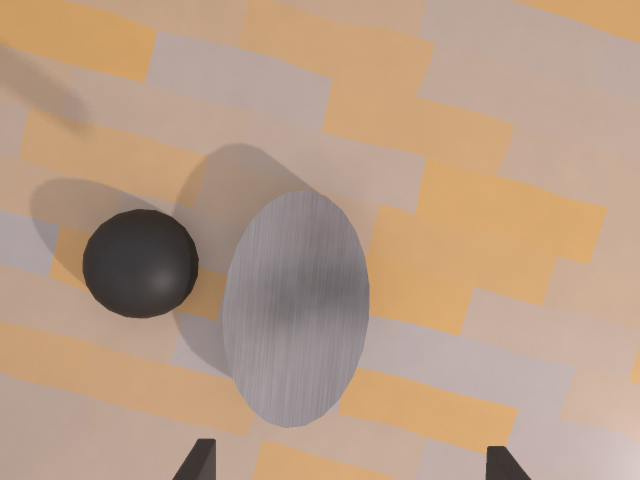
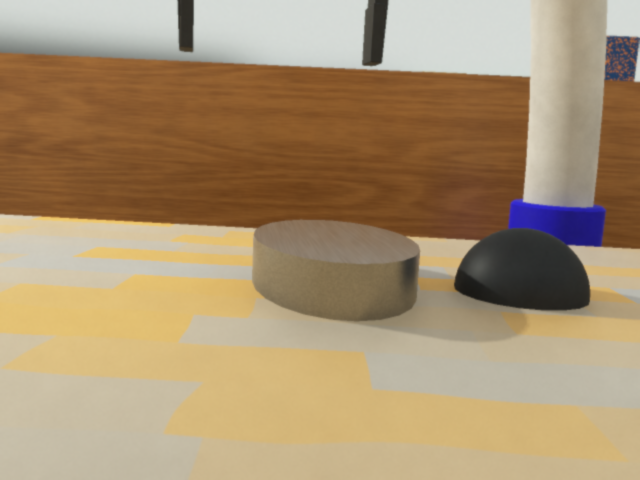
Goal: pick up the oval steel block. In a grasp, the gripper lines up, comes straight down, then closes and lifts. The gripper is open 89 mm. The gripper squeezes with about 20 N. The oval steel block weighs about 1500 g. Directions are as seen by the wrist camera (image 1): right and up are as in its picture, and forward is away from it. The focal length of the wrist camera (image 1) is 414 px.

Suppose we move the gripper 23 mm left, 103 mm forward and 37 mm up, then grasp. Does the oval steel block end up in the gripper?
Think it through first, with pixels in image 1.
Open fingertips: (221, 302) and (374, 306)
Their height above the table: 7 mm
Way in: clear.
The fingers overlap it by 17 mm from their tips.
Width at the pads: 78 mm
Once gripped, the pads press on it head-on.
Weight: about 1500 g
Center of mass: (297, 306), 1 mm horizontally from the middle of where it's gripped
The pads can hold that.
Answer: Yes

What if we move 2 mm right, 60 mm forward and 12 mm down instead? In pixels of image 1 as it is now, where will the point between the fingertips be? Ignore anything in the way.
(344, 423)

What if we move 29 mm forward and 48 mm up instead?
(345, 308)

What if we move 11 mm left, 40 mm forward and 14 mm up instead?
(318, 383)

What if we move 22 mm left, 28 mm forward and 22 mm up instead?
(289, 372)

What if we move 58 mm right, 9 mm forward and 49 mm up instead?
(511, 313)
